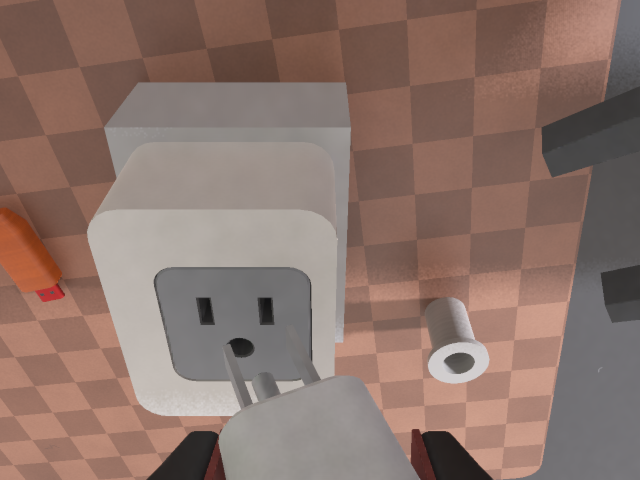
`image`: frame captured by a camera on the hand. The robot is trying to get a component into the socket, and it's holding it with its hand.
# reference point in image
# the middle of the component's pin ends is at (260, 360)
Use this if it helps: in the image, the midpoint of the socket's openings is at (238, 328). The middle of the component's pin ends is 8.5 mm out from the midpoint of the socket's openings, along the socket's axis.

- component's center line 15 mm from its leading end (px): (285, 421)
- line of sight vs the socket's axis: 46°
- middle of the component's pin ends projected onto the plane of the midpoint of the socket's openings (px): (263, 330)
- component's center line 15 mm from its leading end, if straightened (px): (252, 424)
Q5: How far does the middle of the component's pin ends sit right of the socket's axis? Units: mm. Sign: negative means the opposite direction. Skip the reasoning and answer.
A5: 5.5
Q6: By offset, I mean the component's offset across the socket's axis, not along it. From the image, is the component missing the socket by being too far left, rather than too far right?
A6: No
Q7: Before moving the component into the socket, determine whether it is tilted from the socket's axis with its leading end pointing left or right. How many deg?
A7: 24° left
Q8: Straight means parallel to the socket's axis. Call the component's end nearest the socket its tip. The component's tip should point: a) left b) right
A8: b
